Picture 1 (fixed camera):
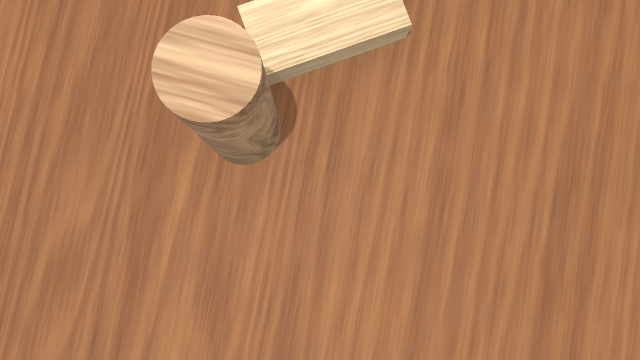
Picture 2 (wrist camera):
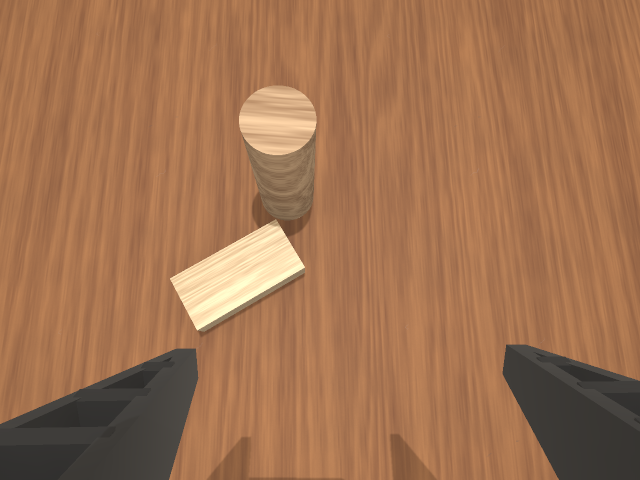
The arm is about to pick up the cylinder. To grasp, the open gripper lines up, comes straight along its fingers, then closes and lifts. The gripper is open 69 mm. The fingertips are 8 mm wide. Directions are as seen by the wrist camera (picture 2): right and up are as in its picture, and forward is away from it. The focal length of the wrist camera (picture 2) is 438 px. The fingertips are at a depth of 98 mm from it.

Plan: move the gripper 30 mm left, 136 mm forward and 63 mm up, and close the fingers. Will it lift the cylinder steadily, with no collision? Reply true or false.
false

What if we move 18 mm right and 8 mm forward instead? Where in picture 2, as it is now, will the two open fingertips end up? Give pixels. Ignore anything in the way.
[280, 354] and [563, 350]
